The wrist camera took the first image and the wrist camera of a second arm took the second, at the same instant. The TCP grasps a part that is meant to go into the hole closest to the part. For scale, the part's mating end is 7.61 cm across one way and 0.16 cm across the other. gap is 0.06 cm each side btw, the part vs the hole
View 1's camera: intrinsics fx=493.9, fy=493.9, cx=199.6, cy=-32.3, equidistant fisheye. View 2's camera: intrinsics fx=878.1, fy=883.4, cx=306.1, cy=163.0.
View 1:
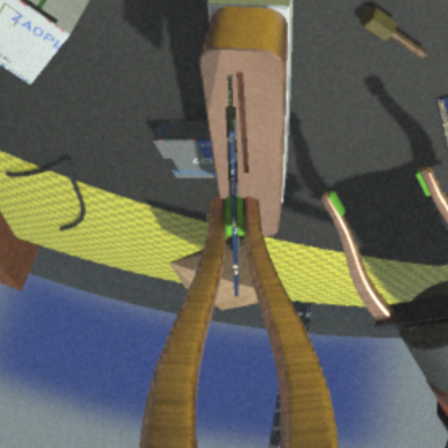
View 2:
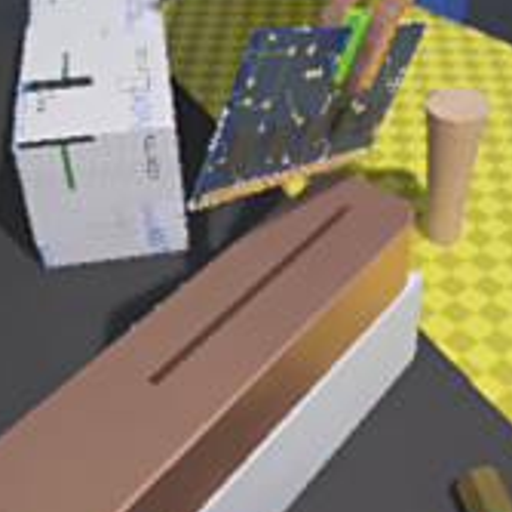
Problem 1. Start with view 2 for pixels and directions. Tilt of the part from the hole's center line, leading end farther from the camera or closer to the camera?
closer
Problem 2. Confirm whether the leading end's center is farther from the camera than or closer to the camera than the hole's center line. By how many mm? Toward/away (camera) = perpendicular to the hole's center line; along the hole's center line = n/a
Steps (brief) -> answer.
View 2: leading end at x=290, y=179, hole at x=261, y=284
View 1: leading end at x=232, y=159, hole at x=243, y=129
Let g be the gap along the axis, d the offset away from view 2's camera, and s the offset to the right in view 2
s ≈ 8.1 mm
In view 2 it looks 25.0 mm out along the axis: 0.71 g + 0.7 d - 0.02 s = 25.0
In view 1 it looks 12.7 mm out along the axis: 0.81 g - 0.39 d - 0.43 s = 12.7
Solving: g = 25.1 mm, d = 10.5 mm
Answer: farther, 10.5 mm
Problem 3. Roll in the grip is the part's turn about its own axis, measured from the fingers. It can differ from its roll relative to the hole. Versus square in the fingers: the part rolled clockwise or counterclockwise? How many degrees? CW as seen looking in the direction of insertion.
0°
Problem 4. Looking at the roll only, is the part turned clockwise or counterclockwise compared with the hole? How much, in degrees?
0°
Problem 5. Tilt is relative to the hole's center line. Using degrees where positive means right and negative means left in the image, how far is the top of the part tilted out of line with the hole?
22°
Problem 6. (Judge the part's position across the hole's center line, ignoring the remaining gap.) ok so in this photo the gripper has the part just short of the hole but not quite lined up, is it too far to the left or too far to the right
too far to the right
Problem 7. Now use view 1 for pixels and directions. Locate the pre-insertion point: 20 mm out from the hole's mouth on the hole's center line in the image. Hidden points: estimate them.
x=237, y=165
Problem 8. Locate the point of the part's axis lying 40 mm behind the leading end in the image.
x=234, y=224
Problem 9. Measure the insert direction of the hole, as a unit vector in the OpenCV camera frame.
[0.19, -0.57, 0.80]
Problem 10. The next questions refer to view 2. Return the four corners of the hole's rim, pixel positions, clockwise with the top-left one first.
x=148, y=378, x=343, y=204, x=352, y=208, x=157, y=384
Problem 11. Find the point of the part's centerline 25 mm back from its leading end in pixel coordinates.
x=328, y=88
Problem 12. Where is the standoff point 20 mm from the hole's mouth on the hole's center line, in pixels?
x=258, y=224
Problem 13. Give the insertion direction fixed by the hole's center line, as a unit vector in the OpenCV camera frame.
[0.00, 0.80, 0.60]
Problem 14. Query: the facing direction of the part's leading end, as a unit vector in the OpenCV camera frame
[-0.37, 0.85, 0.39]
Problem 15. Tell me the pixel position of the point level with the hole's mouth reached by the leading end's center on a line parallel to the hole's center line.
x=291, y=255
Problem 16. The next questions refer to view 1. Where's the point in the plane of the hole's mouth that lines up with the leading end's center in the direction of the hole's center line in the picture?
x=241, y=111
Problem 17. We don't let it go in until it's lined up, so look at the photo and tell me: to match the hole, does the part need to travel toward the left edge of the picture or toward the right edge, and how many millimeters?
Toward the right edge, 2.4 mm
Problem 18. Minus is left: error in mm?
-2.4 mm
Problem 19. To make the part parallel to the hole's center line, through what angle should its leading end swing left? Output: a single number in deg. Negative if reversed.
-7
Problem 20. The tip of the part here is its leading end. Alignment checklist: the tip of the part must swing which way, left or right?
right
